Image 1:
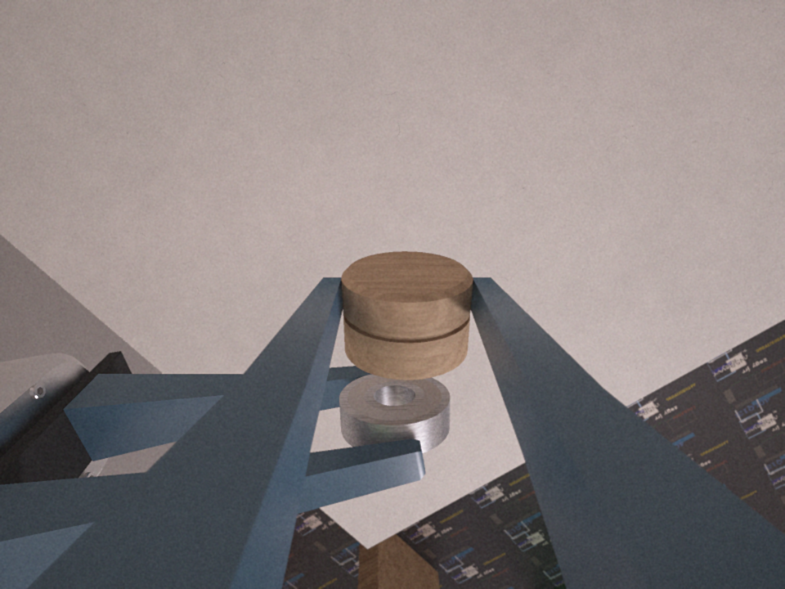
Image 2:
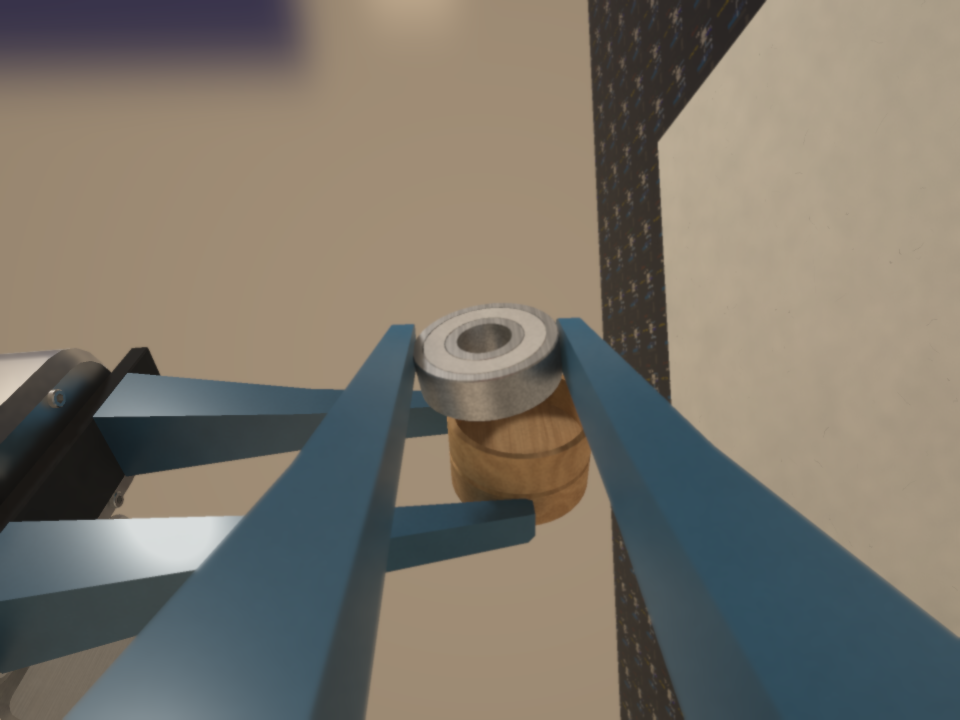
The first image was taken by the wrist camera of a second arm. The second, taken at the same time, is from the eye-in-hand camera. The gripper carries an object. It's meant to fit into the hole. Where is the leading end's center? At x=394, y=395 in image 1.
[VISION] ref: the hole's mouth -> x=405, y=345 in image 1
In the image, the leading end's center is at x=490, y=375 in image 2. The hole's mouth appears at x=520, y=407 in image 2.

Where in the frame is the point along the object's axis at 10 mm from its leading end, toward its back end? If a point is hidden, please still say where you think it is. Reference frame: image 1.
x=395, y=425
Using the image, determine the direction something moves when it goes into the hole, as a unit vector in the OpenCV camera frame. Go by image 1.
[0.00, -0.92, -0.40]
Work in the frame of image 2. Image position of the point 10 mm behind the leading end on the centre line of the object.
x=484, y=338
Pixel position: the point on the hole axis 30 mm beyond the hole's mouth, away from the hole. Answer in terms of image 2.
x=522, y=299
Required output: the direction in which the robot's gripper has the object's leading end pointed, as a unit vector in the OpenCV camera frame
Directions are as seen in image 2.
[0.16, 0.83, 0.54]
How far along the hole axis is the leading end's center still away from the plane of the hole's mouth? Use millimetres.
12.7 mm
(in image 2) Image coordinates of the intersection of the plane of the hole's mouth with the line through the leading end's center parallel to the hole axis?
x=491, y=417
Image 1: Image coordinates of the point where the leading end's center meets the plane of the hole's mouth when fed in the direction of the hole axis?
x=394, y=358
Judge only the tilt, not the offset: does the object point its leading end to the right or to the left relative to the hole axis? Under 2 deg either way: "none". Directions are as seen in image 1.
none
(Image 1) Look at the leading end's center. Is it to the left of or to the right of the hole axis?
left
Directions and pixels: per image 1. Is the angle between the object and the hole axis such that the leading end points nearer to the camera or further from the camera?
further
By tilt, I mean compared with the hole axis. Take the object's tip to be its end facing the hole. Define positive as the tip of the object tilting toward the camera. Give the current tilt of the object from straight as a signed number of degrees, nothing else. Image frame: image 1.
-8
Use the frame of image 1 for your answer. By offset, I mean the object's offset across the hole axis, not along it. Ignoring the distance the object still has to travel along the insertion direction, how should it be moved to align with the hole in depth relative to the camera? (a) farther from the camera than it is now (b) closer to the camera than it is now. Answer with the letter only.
a
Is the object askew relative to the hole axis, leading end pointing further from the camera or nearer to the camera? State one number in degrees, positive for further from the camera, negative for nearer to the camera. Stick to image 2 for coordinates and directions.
0
